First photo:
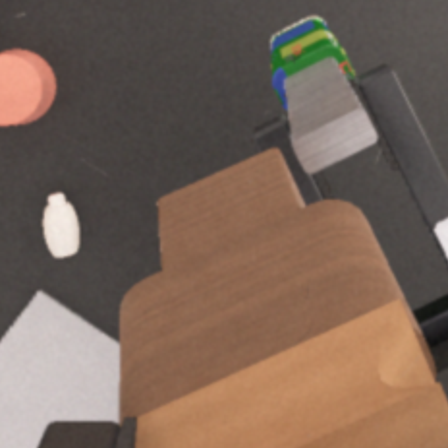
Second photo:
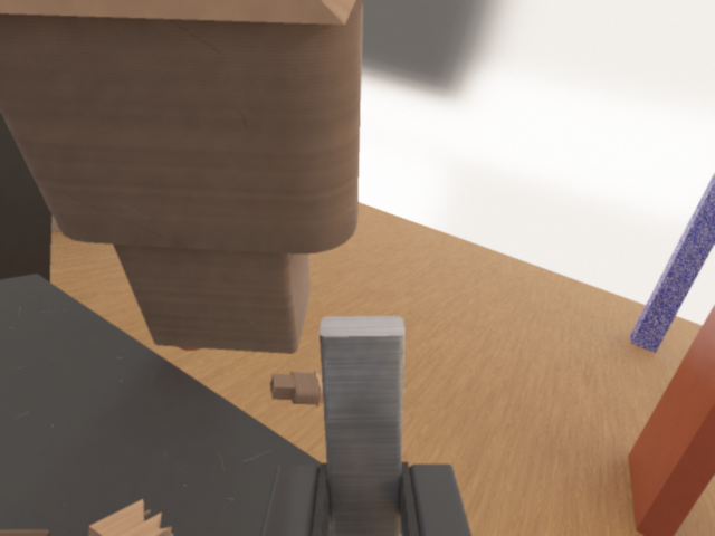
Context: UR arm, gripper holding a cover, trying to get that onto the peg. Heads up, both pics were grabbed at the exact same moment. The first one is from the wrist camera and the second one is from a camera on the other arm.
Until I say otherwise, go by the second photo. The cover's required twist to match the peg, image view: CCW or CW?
CCW
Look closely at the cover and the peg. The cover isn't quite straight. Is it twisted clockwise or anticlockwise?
clockwise
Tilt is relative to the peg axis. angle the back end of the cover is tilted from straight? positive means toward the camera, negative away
+17°
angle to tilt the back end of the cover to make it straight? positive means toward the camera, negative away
-17°
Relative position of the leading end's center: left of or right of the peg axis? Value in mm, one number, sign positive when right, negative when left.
-20
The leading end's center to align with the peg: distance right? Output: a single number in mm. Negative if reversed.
20
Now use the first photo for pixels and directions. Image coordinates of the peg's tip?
(335, 141)
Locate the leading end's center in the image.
(233, 205)
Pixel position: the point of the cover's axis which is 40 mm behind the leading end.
(273, 386)
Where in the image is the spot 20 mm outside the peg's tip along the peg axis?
(347, 176)
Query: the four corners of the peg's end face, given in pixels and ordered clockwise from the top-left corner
(290, 142), (363, 106), (379, 140), (307, 176)
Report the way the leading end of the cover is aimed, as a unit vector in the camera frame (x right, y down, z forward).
[-0.20, -0.39, 0.90]
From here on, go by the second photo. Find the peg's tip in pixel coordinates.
(362, 325)
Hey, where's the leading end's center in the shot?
(237, 315)
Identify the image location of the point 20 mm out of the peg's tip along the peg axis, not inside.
(360, 211)
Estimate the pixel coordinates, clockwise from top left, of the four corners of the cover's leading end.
(187, 282), (311, 289), (297, 355), (151, 346)
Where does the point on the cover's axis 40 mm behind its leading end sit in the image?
(179, 53)
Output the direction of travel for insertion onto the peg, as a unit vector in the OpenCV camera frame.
[0.02, 0.93, 0.37]
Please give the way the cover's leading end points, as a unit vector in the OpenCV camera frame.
[-0.02, 0.77, 0.63]
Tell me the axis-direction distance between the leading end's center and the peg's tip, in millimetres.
3 mm
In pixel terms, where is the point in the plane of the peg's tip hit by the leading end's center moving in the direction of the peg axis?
(239, 331)
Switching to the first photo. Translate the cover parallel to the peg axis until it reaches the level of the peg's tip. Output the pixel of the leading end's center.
(234, 199)
